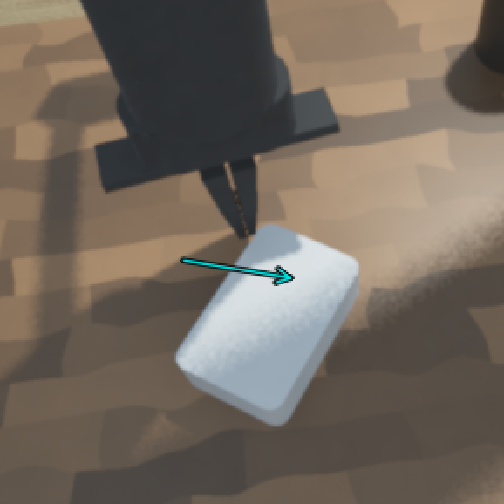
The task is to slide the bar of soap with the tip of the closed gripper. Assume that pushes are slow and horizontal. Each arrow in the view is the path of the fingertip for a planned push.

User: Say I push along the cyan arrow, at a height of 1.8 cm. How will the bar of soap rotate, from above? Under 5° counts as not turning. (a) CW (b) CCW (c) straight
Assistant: a
